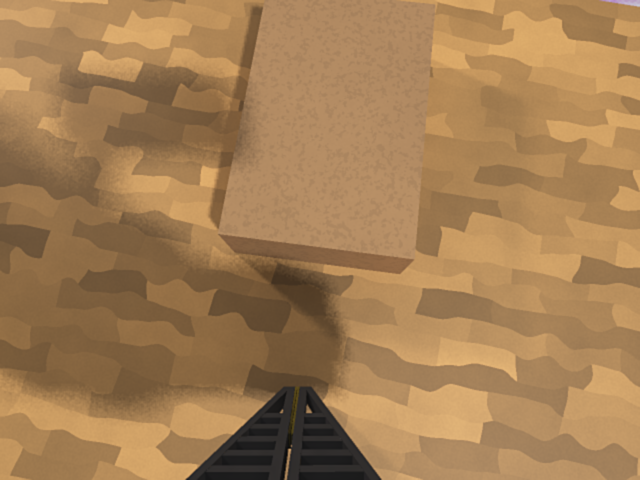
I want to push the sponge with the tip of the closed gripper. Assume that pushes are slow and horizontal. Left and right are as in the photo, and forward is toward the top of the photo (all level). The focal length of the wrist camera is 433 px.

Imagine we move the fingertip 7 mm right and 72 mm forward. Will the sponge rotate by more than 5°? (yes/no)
no
